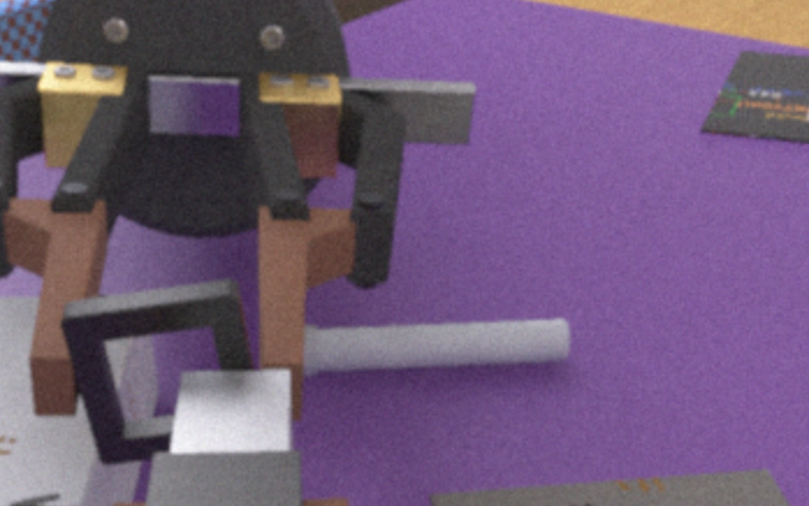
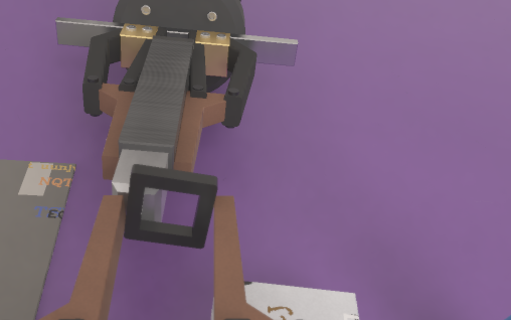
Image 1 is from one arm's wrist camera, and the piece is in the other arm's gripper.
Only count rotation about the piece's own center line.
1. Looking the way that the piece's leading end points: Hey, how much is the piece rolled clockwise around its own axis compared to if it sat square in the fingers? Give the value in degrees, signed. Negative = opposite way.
+10

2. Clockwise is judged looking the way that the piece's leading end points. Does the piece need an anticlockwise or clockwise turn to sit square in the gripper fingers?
anticlockwise

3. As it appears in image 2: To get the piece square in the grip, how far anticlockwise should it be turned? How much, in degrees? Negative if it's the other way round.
+10

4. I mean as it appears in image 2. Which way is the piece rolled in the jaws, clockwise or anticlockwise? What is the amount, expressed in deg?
10° clockwise
